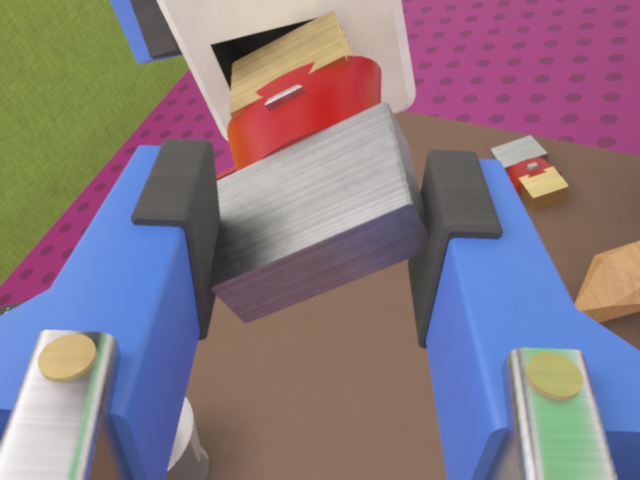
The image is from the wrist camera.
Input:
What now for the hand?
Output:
Swing the gripped component's rear end 3° to the left and 6° further from the camera, pivoting on its leading end. Turn it 12° clockwise, as seen from its rear end. Shift the gripped component 4.6 mm to the left and 1.5 mm further from the camera. Then push it straight in.
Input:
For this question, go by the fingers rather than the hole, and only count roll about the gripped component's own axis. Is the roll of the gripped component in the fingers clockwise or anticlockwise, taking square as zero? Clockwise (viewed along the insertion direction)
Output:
anticlockwise
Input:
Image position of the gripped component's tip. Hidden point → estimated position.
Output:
(297, 62)
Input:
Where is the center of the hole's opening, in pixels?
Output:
(274, 60)
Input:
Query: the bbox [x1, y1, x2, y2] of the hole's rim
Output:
[210, 16, 336, 99]
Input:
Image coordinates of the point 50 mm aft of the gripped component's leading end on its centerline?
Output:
(316, 226)
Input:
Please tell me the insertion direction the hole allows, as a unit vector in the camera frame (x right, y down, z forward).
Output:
[-0.02, -0.75, 0.66]
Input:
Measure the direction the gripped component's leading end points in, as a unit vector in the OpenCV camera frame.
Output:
[-0.09, -0.68, 0.73]
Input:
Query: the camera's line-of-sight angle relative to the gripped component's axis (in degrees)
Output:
26°
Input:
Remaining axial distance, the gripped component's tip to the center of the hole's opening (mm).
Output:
2.6 mm
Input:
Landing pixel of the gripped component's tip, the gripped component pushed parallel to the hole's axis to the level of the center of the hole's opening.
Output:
(297, 55)
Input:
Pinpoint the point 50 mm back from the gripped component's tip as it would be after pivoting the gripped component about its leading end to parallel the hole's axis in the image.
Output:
(293, 249)
